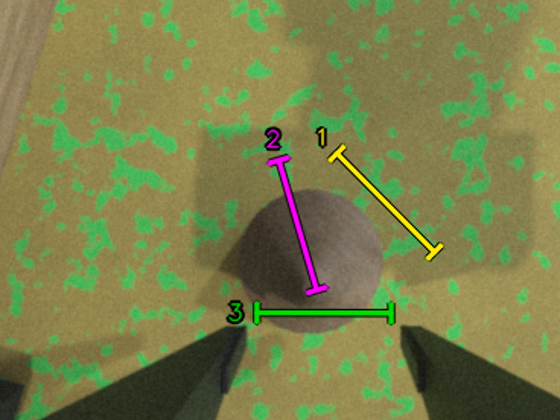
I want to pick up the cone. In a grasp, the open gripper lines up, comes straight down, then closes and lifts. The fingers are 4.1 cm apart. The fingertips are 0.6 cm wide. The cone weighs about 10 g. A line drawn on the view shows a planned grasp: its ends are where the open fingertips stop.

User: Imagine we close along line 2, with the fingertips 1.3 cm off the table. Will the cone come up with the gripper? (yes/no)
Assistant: no
